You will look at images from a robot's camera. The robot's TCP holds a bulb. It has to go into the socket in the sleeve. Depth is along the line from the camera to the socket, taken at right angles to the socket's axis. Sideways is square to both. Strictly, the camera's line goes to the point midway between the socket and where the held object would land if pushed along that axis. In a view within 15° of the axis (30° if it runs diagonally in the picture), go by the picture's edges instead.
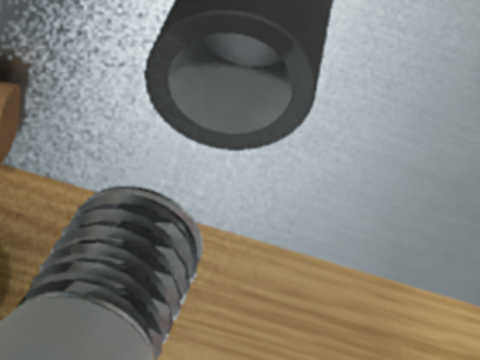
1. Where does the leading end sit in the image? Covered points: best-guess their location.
(141, 233)

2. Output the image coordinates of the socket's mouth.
(230, 84)

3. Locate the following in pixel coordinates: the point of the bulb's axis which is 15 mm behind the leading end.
(85, 338)

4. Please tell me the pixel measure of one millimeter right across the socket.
6.8

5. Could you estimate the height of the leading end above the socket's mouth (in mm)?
24.8 mm

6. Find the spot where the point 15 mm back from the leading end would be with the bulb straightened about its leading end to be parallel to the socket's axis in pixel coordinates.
(100, 339)

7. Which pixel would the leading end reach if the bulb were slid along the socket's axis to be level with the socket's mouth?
(189, 106)

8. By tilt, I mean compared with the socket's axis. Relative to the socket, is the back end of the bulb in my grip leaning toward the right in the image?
No

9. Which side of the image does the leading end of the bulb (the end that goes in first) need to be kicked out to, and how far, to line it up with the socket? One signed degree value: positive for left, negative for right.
6°

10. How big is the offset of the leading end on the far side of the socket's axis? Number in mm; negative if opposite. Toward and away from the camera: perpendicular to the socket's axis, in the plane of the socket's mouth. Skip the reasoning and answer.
6.0

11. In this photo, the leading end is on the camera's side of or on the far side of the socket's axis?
Far side
